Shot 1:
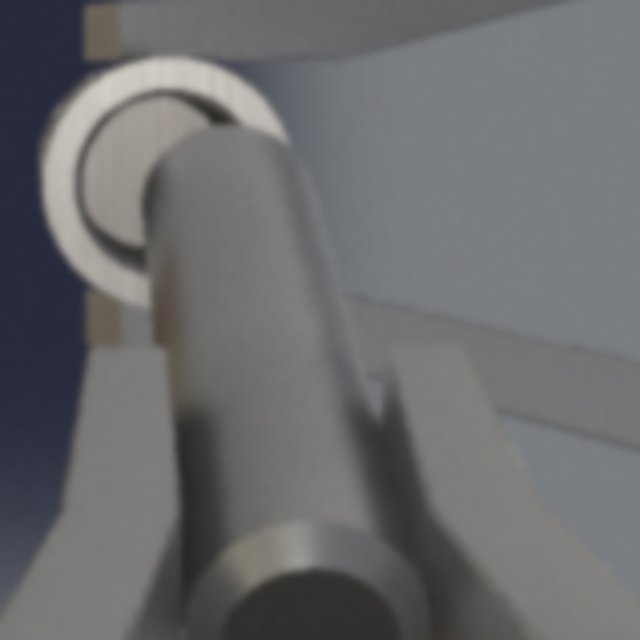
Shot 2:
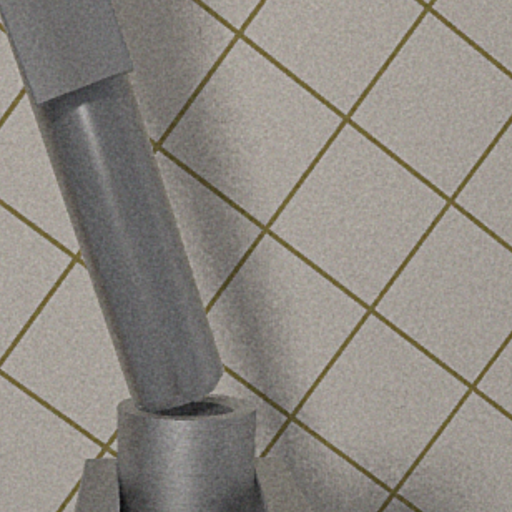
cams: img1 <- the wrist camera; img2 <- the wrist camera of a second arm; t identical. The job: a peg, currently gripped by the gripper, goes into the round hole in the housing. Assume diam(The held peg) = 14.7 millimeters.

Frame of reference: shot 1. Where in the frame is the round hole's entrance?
(169, 184)

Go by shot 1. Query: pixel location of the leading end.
(226, 197)

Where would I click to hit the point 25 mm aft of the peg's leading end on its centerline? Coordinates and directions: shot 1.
(248, 317)

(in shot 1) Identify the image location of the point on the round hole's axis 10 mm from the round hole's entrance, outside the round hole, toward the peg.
(176, 188)

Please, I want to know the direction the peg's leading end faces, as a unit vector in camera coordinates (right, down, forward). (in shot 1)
[-0.04, -0.36, 0.93]

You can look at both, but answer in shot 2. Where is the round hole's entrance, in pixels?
(186, 405)

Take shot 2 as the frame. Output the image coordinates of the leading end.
(182, 397)

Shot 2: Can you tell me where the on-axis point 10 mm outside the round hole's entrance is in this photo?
(187, 342)

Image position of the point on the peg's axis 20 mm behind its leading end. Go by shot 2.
(140, 271)

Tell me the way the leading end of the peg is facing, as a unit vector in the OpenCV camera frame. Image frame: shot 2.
[0.32, 0.93, 0.19]

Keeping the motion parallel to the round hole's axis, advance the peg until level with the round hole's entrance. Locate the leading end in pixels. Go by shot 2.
(182, 411)

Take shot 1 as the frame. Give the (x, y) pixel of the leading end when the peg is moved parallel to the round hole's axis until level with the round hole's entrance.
(224, 196)

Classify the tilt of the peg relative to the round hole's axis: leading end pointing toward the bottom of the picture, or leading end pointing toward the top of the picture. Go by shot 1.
Up

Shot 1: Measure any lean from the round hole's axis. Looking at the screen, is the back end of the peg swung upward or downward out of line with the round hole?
downward

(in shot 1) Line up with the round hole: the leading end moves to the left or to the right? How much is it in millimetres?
Left, 5 mm

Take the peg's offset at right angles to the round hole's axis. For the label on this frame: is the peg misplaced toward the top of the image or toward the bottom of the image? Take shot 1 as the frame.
Bottom

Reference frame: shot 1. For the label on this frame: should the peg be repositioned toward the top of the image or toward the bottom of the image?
Top

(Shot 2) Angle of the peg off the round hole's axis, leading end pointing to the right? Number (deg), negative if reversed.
19

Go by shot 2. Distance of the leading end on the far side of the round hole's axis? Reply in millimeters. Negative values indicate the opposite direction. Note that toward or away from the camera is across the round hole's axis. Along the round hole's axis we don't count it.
-5

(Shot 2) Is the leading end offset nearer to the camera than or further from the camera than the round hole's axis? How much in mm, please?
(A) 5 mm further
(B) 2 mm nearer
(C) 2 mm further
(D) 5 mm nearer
D
